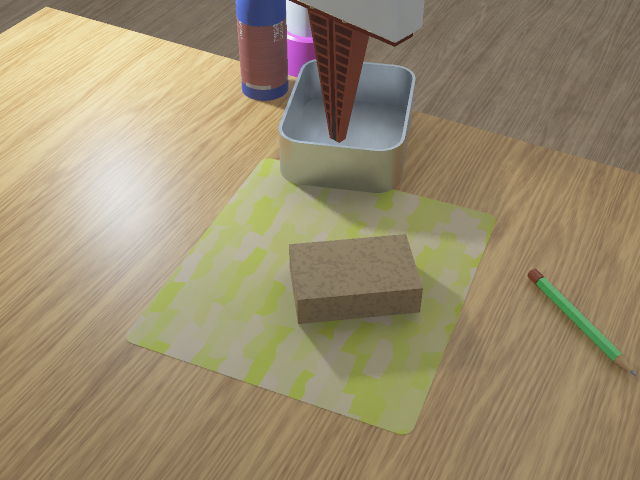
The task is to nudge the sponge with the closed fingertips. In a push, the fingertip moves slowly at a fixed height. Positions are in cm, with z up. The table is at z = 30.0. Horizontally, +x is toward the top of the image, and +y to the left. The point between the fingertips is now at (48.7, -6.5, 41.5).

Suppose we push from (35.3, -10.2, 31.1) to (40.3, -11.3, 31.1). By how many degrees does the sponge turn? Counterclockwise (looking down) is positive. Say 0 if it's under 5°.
21
